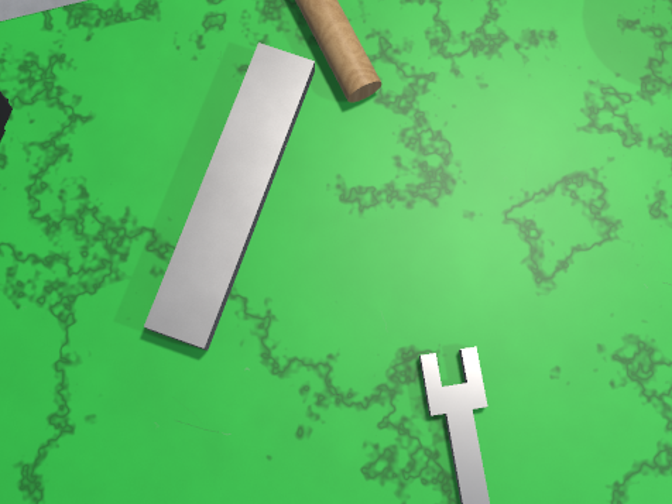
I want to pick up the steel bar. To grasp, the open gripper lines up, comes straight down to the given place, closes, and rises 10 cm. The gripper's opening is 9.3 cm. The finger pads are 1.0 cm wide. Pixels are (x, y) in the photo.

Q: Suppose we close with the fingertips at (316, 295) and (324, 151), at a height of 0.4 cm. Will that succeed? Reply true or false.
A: false
